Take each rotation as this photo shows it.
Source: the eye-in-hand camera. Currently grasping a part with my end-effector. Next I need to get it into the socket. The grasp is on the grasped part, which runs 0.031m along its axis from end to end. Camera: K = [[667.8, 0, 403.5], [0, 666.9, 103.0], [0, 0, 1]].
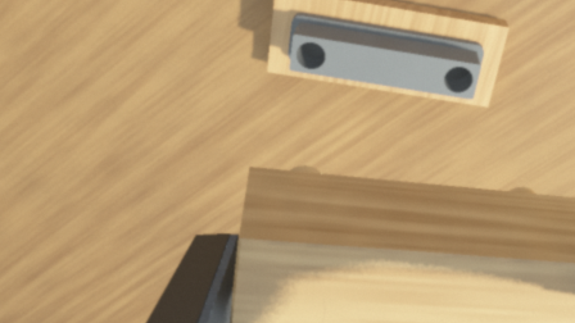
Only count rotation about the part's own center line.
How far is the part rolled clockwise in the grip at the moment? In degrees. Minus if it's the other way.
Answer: 14
